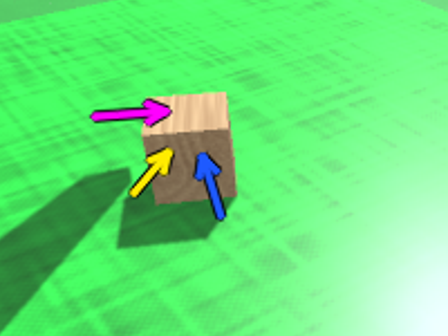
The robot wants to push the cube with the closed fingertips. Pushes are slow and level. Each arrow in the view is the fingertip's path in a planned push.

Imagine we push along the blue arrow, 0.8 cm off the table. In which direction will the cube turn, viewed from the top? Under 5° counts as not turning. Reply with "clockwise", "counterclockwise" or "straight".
counterclockwise
